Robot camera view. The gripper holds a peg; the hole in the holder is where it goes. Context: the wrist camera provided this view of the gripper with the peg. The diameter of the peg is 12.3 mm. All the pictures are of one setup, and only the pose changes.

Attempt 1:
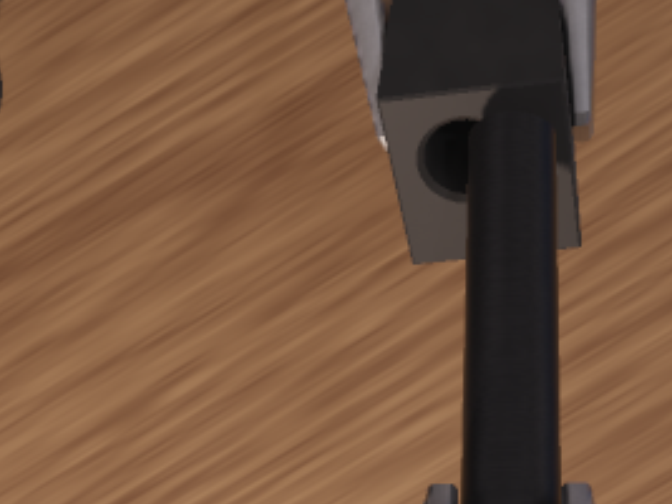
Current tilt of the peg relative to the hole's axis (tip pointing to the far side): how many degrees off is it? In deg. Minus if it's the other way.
-22

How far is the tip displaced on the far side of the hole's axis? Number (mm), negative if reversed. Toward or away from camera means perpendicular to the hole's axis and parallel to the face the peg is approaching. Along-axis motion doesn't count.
-6.3

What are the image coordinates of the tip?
[512, 139]

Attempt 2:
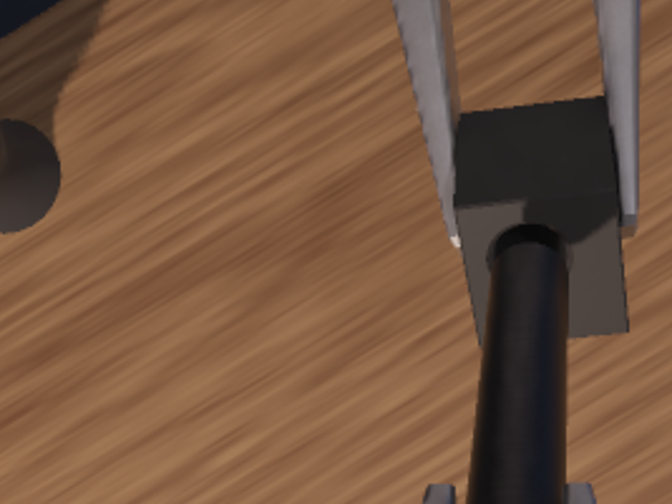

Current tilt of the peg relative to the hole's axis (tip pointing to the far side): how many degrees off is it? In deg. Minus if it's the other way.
3

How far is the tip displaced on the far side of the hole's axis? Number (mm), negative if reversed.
-4.7

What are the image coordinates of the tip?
[529, 277]

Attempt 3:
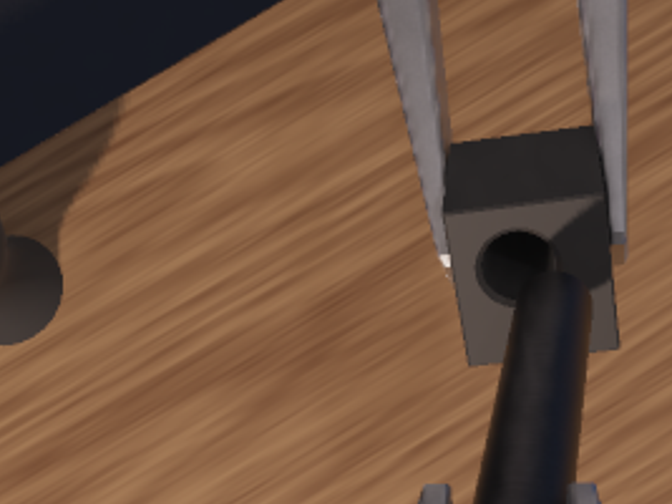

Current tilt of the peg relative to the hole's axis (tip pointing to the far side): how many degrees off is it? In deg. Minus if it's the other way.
0

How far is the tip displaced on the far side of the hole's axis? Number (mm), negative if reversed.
1.5

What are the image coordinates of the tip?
[554, 305]
